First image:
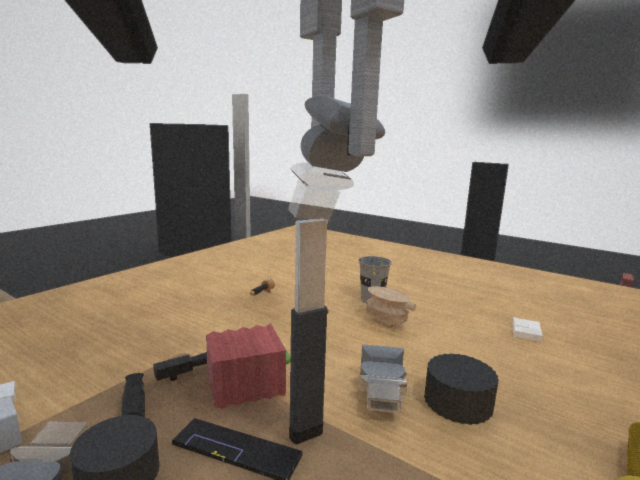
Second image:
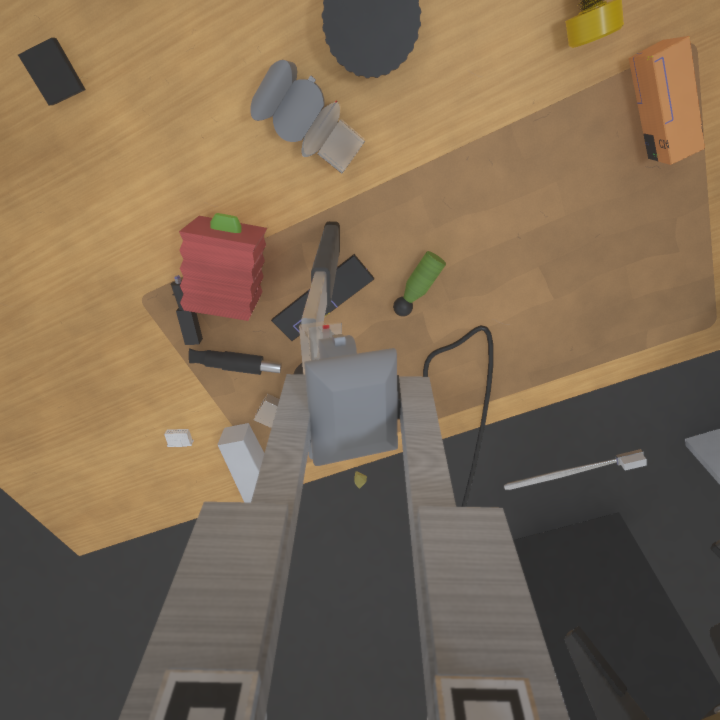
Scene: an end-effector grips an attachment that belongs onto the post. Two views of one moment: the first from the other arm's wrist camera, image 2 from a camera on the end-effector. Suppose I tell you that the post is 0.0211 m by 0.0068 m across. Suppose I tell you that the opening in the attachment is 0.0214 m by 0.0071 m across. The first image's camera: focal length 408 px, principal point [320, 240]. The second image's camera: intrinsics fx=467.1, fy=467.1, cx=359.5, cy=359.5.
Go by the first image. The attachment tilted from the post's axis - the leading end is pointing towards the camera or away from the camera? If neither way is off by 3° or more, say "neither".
Away

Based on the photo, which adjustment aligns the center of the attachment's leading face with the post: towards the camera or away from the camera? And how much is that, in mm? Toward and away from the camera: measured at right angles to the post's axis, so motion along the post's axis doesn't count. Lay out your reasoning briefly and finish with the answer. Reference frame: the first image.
The first image: leading end at [308, 215], post at [311, 220]
The second image: leading end at [313, 349], post at [309, 338]
Let g be the gap along the axis, d the offset away from the first image's camera, and s the offset to the right in the first image
s ≈ -2.0 mm
In the first image it looks 3.6 mm out along the axis: 0.98 g + 0.21 d = 3.6
In the second image it looks 3.1 mm across the axis (right is positive): -0.96 d + 0.27 s = 3.1
Solving: g = 4.5 mm, d = -3.8 mm
Answer: Away, 3.8 mm

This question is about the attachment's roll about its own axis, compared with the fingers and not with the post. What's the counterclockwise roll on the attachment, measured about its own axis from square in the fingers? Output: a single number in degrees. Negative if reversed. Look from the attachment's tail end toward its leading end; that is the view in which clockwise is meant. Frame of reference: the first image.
+3

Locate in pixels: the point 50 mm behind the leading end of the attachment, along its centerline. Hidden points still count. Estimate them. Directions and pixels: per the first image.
[335, 142]

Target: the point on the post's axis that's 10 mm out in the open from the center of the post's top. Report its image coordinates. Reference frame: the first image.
[312, 205]

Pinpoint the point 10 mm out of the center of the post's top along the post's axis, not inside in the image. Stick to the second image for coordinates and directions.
[307, 348]

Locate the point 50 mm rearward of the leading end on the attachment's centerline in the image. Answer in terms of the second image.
[342, 390]

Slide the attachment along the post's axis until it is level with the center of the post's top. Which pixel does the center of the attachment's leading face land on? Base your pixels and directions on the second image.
[314, 344]

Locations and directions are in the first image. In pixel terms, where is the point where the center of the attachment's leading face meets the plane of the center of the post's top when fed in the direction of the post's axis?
[308, 221]

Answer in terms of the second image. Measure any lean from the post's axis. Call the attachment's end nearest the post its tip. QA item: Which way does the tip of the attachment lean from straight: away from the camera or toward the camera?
The tip leans 14° away from the camera.
